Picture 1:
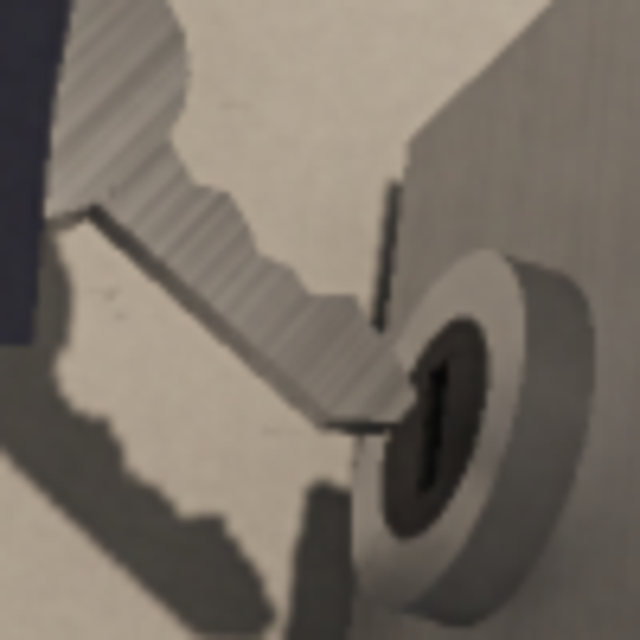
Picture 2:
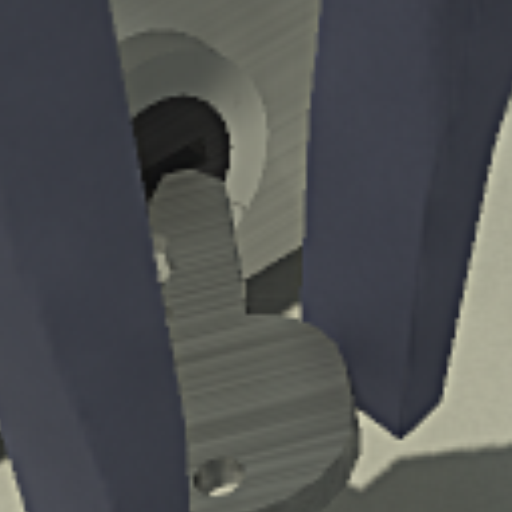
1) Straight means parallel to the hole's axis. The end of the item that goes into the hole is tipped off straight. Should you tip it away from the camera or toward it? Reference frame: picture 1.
away
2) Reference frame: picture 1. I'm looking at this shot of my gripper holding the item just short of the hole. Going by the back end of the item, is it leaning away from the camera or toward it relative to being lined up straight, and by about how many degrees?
Away from the camera, 15.9°
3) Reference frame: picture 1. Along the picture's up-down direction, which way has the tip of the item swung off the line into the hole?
Downward
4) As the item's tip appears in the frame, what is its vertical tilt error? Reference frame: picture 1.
Tip tilted down
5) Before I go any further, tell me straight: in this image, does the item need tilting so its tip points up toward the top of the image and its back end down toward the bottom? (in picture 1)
Yes
